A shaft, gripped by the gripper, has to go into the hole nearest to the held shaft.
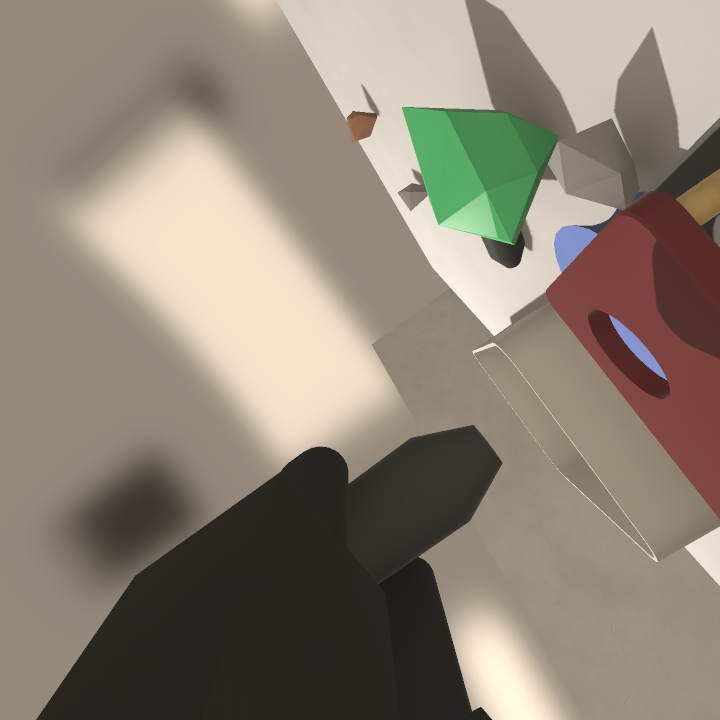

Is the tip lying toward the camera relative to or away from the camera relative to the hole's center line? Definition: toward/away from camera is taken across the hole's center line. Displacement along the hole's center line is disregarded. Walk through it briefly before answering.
Tip at [487, 443], hole at [626, 354]
Gap along the axis ≈ 33.8 mm
Pushed straight in, it lands at [627, 352]
Its miss has a component of 2.5 px toward the camera
Scale that way ≈ 1.57 px/mm
Offset = 2.5 / 1.57 = 1.6 mm
Answer: Toward
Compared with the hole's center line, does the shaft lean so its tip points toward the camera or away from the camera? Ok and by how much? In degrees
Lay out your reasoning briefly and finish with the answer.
If it were straight, the shaft would be seen about 91° from end-on
It's seen about 93° from end-on
Its rear end leans 93 - 91 = 2° away from the camera, so its tip points toward the camera
Answer: 2 degrees toward
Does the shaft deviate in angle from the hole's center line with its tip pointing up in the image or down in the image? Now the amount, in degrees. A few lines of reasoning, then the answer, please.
Tip at [487, 443]
30 mm back along its center line: [378, 521]
If it were straight, that would be at [374, 517]
The difference has a component of 5.6 px down in the image
At about 4.68 px/mm, that's 5.6 / 4.68 = 1.2 mm
Its rear end leans asin(1.2 / 30) = 2° that way, so its tip points up in the image
Answer: 2 degrees up
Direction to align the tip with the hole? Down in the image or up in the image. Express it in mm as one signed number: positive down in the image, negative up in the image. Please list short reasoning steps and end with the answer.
Tip at [487, 443], hole at [626, 354]
Gap along the axis ≈ 33.8 mm
Pushed straight in, it lands at [627, 352]
Its miss has a component of 0.6 px up in the image
Scale that way ≈ 5.14 px/mm
Offset = 0.6 / 5.14 = 0.1 mm
Answer: 0.1
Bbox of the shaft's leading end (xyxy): [473, 424, 502, 463]
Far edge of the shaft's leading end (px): [488, 443]
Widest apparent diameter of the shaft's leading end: 48 px
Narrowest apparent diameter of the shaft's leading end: 2 px
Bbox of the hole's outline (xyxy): [588, 309, 669, 398]
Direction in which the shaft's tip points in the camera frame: [0.78, -0.61, -0.15]
